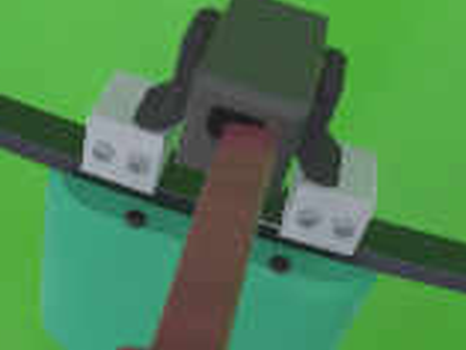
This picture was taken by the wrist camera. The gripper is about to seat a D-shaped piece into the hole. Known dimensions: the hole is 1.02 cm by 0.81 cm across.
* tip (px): (250, 138)
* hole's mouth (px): (235, 127)
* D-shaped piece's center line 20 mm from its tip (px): (227, 215)
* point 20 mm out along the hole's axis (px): (210, 203)

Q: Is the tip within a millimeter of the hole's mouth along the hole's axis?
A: yes
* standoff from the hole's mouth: 0.2 mm
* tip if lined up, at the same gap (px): (235, 128)
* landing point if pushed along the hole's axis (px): (250, 138)

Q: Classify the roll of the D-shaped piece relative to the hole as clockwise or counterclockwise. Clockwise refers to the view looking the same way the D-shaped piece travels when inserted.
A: counterclockwise

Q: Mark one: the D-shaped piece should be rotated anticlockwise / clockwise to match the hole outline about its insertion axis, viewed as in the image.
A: clockwise

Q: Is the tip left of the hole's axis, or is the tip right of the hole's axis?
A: right

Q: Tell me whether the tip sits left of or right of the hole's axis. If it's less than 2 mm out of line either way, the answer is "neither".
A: right
